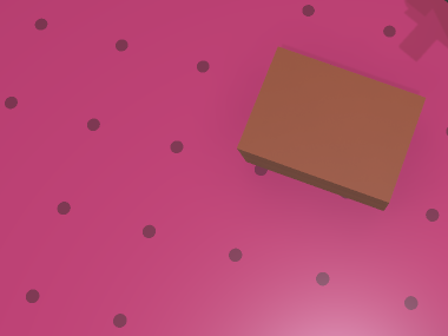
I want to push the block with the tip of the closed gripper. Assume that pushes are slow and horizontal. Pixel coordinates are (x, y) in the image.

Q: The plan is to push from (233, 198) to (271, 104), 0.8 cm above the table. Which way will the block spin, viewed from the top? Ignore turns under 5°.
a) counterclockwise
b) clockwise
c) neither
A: b
